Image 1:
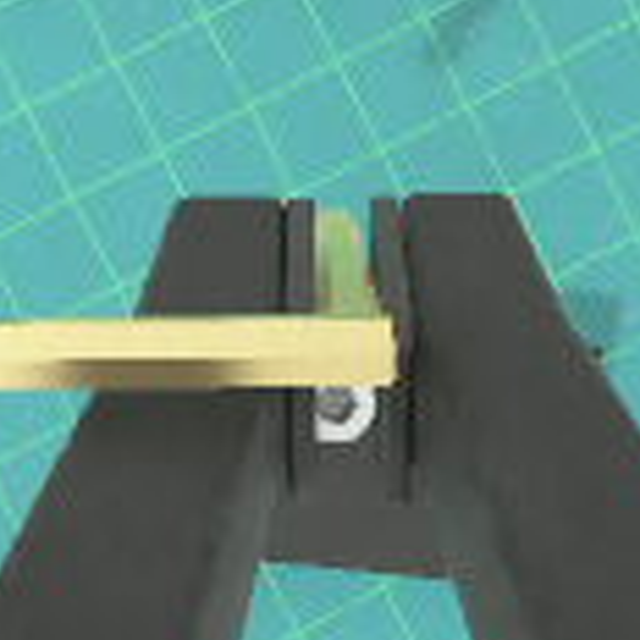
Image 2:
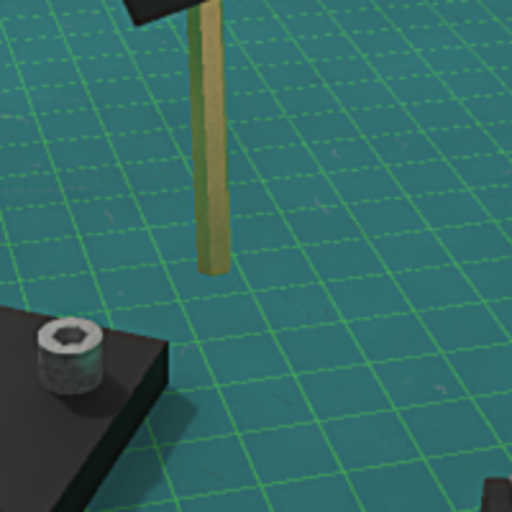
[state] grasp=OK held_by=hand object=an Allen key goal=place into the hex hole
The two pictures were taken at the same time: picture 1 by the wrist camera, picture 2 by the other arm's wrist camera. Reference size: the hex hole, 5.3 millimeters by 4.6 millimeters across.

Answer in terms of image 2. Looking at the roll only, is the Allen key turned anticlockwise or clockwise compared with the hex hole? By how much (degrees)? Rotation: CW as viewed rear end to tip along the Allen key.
Can't tell exactly from this view: probably between 9° clockwise and 21° anticlockwise. I'd look again from closer, or from another side.

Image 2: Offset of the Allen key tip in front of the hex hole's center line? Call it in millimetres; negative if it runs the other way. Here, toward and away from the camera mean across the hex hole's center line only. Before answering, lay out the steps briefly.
Tip at (214, 270), hex hole at (69, 335)
Gap along the axis ≈ 12.3 mm
Pushed straight in, it lands at (214, 345)
Its miss has a component of 12.6 px toward the viewer
Scale that way ≈ 4.02 px/mm
Offset = 12.6 / 4.02 = 3.1 mm
So: 3.1

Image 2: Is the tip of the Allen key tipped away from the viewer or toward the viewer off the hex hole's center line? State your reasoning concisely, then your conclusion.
Tip at (214, 270)
30 mm back along its center line: (206, 56)
If it were straight, that would be at (217, 69)
The difference has a component of 16.4 px away from the viewer
At about 3.29 px/mm, that's 16.4 / 3.29 = 5.0 mm
Its rear end leans asin(5.0 / 30) = 10° that way, so its tip points toward the viewer
So: Toward
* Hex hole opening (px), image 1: (336, 403)
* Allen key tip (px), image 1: (335, 229)
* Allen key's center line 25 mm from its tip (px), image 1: (339, 257)
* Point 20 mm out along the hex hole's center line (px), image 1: (368, 426)
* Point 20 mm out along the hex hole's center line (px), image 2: (64, 212)
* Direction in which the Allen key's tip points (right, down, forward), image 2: [0.02, 0.93, 0.36]
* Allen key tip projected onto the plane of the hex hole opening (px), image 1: (317, 227)
